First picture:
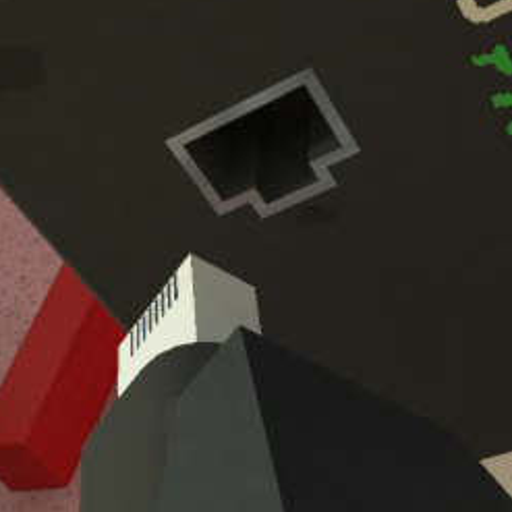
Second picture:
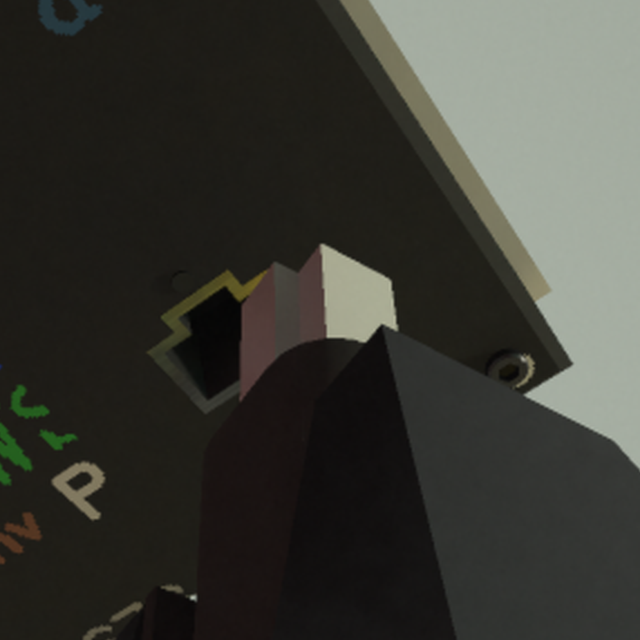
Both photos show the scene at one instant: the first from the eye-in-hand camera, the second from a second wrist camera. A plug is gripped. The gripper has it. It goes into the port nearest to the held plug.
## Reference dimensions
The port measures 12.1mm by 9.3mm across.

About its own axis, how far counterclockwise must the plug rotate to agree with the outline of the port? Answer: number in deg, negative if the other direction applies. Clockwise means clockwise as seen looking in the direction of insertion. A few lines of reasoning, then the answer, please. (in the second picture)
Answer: Across its tip, its midline runs from (269, 287) to (360, 333)
Matched to the port, that would run from (285, 273) to (344, 346)
So it's rolled about 24° counterclockwise
So: -24
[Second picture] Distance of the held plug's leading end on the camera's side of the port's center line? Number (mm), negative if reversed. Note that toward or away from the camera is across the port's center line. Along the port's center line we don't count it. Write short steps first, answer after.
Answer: The second picture: tip at (315, 310), port at (237, 342)
The first picture: tip at (185, 316), port at (261, 145)
Let g be the gap along the axis, d the offset away from the second picture's camera, and s the offset to the right in the second picture
s ≈ 7.3 mm
In the second picture it looks -1.2 mm out along the axis: 0.54 g + 0.84 d - 0.05 s = -1.2
In the first picture it looks 14.8 mm out along the axis: 0.56 g - 0.81 d + 0.18 s = 14.8
Solving: g = 11.7 mm, d = -8.5 mm
So: +8.5
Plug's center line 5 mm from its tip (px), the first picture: (187, 351)
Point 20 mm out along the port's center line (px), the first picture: (246, 298)
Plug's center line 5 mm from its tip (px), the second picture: (317, 349)
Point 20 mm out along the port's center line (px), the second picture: (266, 474)
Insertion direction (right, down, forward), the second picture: [-0.12, -0.60, 0.79]
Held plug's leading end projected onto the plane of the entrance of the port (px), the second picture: (293, 243)
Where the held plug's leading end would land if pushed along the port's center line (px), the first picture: (197, 231)
